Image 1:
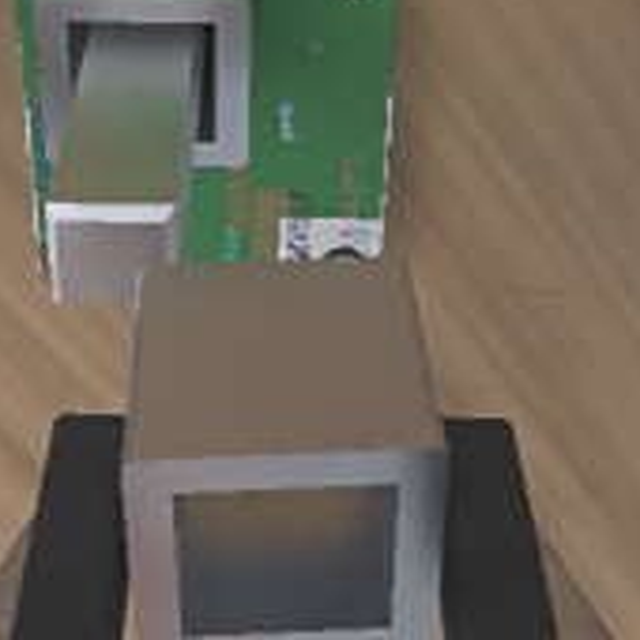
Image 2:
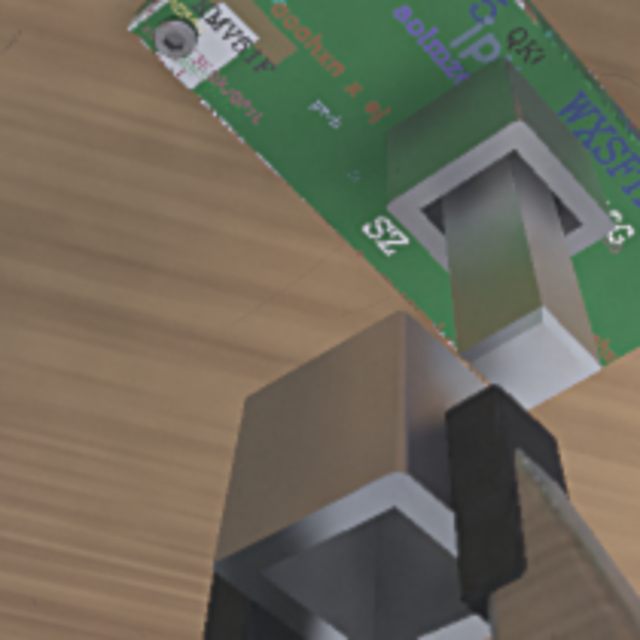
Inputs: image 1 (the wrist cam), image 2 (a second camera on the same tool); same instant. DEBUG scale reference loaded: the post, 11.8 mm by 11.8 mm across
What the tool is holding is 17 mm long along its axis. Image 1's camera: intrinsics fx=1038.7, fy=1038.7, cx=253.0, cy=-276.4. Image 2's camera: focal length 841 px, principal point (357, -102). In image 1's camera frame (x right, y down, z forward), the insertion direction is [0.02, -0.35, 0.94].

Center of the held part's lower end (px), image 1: (274, 356)
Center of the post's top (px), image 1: (111, 263)
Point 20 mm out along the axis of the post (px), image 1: (70, 491)
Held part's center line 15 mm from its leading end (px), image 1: (284, 534)
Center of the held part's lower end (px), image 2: (387, 413)
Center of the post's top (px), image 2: (531, 368)
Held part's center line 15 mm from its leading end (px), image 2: (384, 562)
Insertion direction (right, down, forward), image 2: [0.02, -0.35, 0.94]
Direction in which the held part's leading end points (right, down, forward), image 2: [0.06, -0.38, 0.92]
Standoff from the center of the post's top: 3.0 mm
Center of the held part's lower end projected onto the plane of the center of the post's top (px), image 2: (387, 390)
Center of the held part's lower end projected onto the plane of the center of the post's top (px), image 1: (274, 327)
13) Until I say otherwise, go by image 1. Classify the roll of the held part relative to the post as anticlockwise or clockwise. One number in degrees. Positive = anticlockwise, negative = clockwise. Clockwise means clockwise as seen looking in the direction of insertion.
1
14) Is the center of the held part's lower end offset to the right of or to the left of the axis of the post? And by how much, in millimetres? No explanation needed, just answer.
Right, 15.5 mm
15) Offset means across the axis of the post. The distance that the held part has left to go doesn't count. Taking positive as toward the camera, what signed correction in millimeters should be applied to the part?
+6.3 mm
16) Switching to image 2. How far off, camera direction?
1.8 mm too far from the camera.
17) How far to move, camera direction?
1.8 mm toward the camera.
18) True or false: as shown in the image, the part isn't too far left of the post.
False
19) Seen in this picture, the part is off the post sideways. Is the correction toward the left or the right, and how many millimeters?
Toward the right, 16.6 mm
